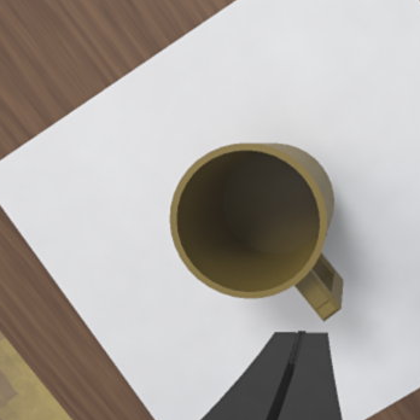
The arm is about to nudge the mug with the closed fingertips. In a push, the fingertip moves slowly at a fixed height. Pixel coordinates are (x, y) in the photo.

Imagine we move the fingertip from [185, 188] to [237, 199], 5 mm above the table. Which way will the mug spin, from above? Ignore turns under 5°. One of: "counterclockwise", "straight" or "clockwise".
straight
